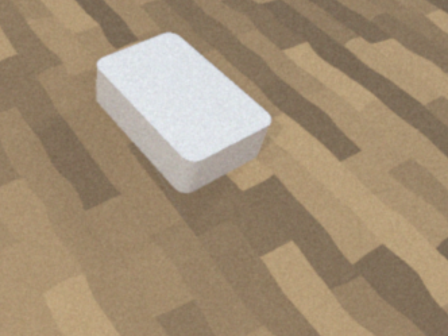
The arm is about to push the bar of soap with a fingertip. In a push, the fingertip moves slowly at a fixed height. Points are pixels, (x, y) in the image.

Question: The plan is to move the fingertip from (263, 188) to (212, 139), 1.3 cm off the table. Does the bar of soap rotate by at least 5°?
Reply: No.
